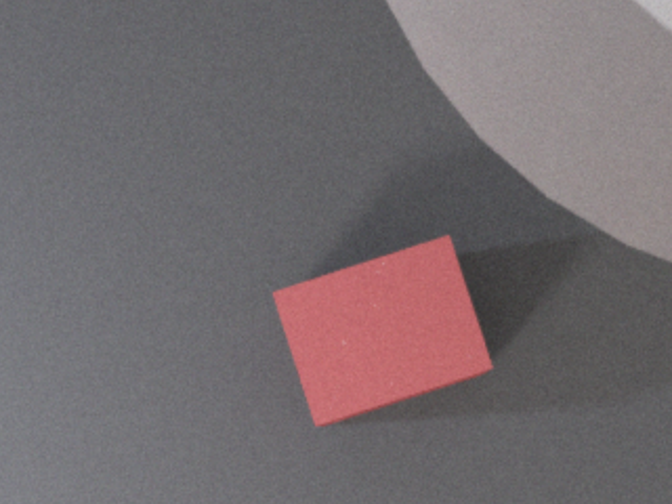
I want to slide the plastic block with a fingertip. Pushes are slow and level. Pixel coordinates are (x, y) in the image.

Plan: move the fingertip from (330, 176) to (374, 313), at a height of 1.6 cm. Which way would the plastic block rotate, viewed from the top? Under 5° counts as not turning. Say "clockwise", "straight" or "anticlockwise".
straight
